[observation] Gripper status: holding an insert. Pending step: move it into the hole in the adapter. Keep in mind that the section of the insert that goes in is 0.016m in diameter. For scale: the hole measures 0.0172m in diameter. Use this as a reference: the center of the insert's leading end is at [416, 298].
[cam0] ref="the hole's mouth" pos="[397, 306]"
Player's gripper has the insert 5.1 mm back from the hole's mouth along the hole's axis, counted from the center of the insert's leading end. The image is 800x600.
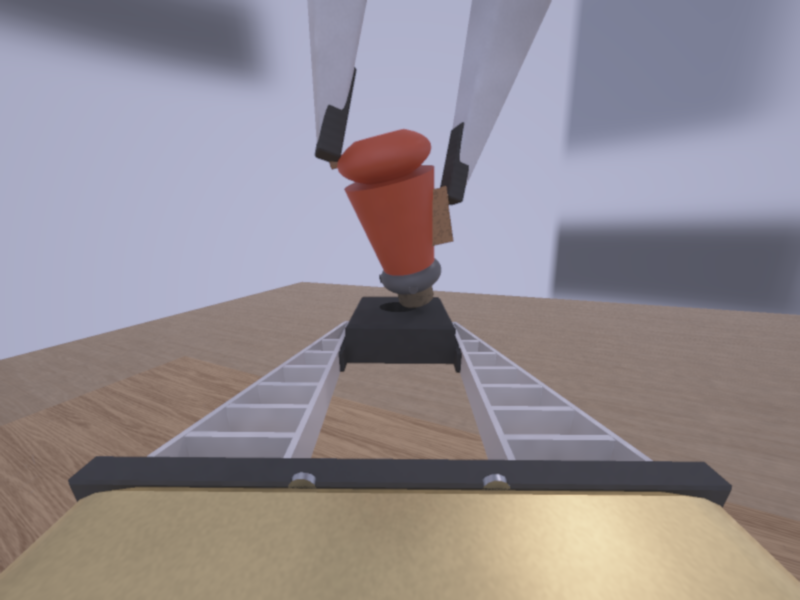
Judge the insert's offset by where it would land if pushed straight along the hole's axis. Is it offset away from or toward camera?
Toward
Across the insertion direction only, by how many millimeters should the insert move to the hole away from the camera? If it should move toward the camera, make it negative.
+2.9 mm
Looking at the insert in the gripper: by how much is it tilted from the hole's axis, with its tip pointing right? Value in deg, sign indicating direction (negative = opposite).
12.8
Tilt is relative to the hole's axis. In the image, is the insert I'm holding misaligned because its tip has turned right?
Yes
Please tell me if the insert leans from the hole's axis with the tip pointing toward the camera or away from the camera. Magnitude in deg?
16.6° away
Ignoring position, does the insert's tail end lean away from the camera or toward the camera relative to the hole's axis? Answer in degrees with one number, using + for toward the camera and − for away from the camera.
16.6
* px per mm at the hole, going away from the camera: 0.6
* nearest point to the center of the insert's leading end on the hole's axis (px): [397, 296]
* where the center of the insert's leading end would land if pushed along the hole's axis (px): [416, 308]
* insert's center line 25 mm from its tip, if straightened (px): [417, 242]
